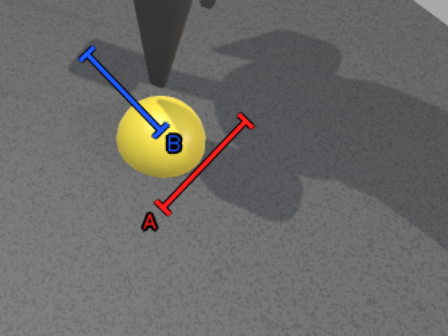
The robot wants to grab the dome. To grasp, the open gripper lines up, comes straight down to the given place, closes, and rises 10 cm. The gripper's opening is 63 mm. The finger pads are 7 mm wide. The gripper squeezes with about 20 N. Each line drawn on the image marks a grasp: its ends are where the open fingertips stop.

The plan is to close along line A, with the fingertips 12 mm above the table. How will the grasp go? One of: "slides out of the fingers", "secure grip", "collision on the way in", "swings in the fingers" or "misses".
misses
